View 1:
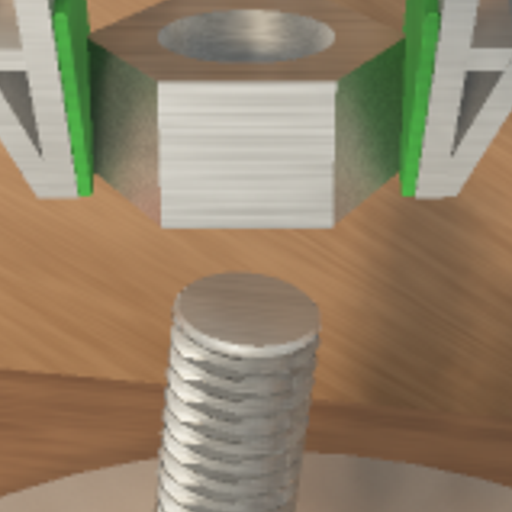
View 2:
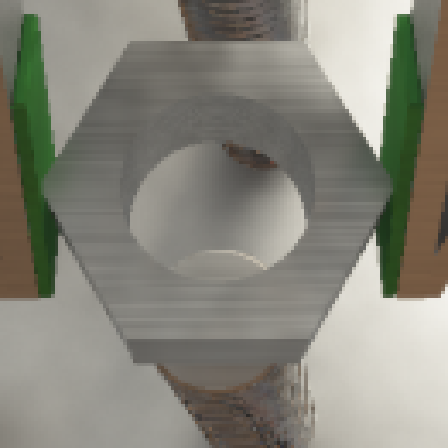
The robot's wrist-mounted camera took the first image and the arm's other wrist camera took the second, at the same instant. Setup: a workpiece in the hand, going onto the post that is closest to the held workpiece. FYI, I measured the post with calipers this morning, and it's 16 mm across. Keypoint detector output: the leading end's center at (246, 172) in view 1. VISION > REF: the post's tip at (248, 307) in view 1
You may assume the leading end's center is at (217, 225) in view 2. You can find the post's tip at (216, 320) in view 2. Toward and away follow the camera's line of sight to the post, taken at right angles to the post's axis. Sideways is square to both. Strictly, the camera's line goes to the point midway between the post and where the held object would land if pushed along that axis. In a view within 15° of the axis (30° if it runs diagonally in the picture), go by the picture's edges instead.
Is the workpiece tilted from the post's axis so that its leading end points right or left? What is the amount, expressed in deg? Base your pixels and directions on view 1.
6 degrees right
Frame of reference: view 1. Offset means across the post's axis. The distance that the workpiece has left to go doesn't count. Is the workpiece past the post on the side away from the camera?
No
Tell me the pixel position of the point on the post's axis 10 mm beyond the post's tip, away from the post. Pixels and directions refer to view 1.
(257, 223)
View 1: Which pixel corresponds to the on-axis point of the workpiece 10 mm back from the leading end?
(246, 72)
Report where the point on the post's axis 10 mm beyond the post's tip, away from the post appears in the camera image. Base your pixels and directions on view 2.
(206, 296)
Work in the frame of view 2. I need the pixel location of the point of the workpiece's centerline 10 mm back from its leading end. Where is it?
(217, 197)
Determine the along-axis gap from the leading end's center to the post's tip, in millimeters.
18
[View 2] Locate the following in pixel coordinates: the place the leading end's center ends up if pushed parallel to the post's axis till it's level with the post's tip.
(234, 276)
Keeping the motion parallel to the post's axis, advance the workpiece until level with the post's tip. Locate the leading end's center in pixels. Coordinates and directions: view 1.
(229, 330)
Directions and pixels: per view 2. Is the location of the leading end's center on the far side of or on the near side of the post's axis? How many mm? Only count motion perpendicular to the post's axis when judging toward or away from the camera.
4 mm to the far side
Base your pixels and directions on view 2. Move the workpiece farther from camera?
No
